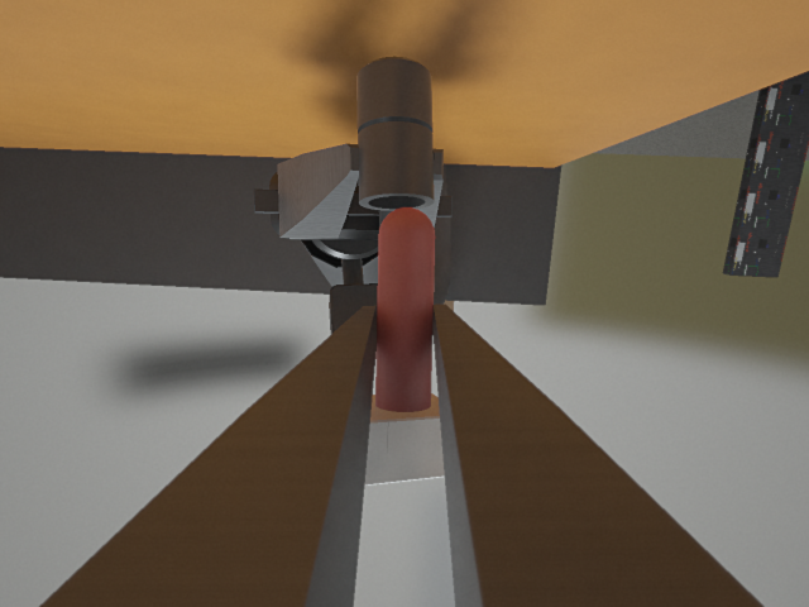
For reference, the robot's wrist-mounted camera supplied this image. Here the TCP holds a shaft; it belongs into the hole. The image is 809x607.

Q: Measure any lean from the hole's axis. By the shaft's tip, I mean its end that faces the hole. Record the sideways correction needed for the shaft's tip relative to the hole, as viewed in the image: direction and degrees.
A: Left, 2°
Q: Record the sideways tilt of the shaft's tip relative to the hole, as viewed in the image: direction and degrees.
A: Right, 2°
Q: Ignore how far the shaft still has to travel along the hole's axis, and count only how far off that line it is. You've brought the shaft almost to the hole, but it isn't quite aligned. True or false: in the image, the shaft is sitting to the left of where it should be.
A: False
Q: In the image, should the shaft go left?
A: Yes
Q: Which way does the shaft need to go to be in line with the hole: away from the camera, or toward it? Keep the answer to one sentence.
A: It needs to go away from the camera.
